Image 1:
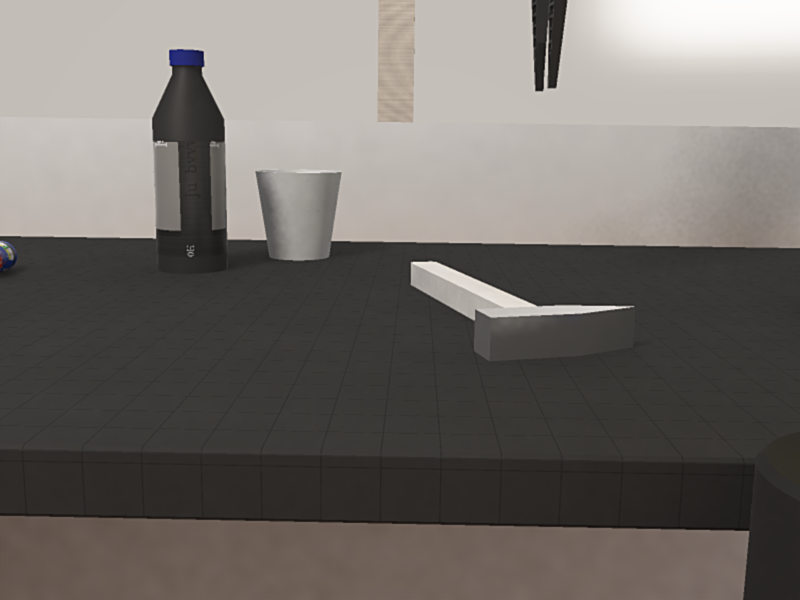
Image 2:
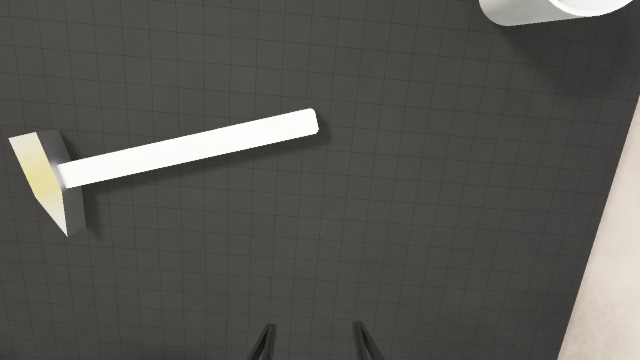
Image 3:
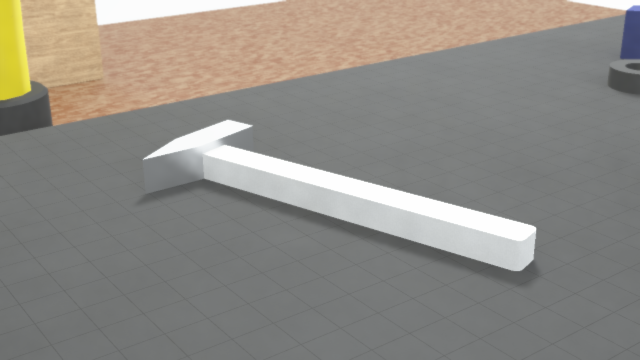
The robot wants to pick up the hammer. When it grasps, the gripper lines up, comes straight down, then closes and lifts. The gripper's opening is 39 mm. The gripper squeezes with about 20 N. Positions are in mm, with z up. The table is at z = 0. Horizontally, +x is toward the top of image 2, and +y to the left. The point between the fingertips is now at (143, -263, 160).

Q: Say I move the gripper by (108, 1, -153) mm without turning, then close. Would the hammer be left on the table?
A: Yes

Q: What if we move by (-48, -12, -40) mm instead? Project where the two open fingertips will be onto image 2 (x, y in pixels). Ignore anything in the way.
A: (303, 347) and (360, 346)
